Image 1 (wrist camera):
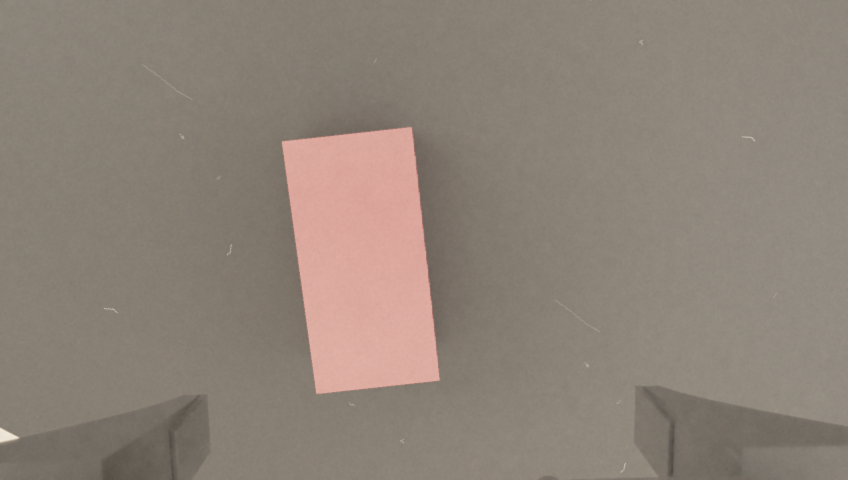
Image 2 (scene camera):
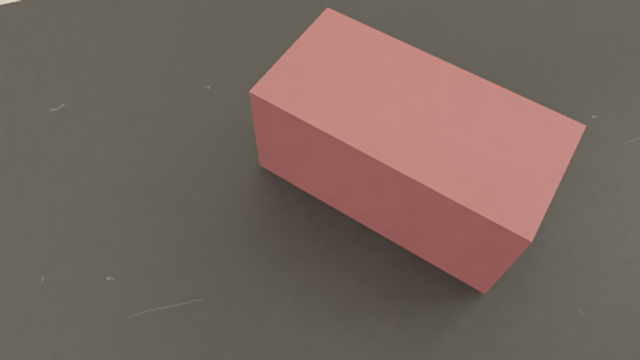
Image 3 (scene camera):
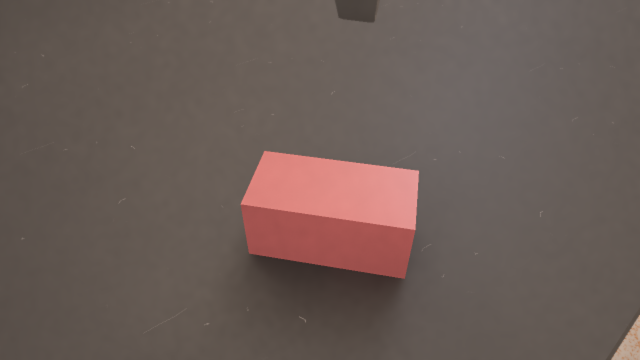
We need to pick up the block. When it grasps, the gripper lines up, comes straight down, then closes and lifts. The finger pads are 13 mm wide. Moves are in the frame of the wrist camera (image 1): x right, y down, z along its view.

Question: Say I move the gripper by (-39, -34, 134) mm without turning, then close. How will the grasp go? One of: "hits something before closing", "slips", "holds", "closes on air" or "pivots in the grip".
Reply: holds
